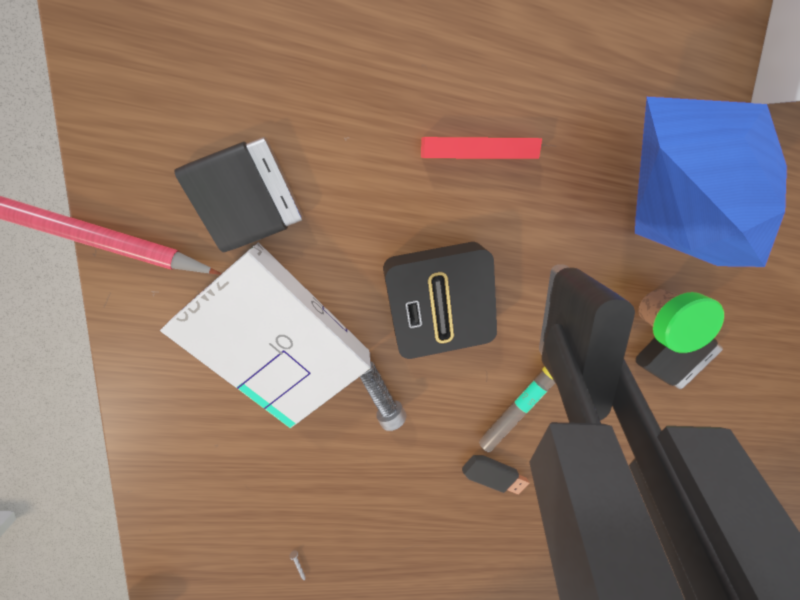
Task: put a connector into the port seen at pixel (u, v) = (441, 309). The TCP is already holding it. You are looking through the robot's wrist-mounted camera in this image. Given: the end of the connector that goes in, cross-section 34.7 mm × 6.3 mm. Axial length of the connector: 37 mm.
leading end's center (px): (553,311)
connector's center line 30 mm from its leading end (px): (591,351)
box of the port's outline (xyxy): [431, 274, 450, 340]
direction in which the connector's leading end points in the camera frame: [0.04, -0.35, 0.94]
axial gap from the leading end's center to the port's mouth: 42.0 mm
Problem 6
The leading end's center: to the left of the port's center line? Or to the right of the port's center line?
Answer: right
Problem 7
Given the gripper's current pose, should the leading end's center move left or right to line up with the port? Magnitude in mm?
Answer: left, 30.4 mm
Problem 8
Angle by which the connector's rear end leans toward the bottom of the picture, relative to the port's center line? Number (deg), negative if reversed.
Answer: -3
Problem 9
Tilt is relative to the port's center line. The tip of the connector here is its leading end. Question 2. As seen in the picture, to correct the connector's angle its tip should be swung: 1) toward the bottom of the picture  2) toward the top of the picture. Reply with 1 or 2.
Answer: 2
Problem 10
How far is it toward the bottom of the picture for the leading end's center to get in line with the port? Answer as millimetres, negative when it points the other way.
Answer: 17.2
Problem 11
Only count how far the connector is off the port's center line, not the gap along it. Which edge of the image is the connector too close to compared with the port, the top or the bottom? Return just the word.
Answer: top
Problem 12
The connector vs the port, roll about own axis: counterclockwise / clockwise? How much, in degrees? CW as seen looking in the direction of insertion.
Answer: clockwise, 9°
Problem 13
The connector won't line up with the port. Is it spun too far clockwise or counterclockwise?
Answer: It's spun 9° too far clockwise.
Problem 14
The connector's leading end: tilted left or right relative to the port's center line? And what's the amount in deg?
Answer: right, 10°
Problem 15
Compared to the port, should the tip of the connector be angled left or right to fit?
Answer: Left.
